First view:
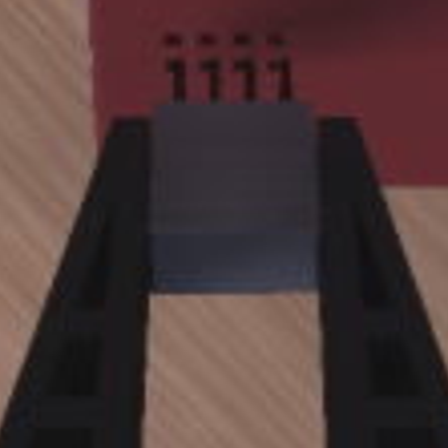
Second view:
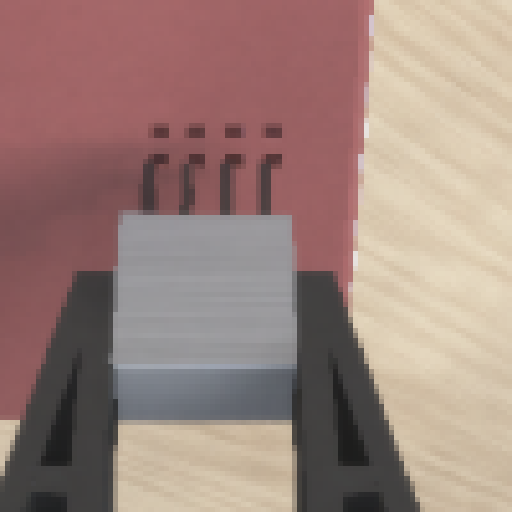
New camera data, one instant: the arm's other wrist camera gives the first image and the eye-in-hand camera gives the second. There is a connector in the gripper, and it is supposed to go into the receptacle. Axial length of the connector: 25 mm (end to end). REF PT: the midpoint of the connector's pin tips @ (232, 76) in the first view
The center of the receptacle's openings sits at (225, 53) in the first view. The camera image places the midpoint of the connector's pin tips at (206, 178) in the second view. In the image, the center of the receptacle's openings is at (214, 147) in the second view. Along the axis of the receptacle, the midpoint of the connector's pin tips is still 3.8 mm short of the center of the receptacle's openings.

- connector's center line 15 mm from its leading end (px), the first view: (233, 181)
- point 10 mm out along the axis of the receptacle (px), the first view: (224, 123)
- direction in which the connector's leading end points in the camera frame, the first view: [-0.01, -0.52, 0.86]
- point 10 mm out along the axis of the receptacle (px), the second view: (214, 222)
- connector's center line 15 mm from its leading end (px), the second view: (205, 302)
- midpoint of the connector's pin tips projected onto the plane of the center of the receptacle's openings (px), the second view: (206, 150)
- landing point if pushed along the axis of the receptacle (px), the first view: (232, 50)
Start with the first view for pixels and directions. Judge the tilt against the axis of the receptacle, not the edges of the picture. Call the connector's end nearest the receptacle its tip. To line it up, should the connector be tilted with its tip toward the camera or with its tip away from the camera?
Tilt it 3° with its tip toward the camera.
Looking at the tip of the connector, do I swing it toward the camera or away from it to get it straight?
Toward
